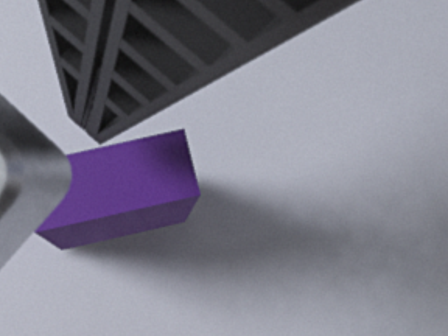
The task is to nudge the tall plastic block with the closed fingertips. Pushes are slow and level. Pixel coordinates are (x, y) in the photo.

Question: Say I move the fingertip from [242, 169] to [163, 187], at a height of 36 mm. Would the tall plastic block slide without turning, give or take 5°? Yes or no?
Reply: Yes
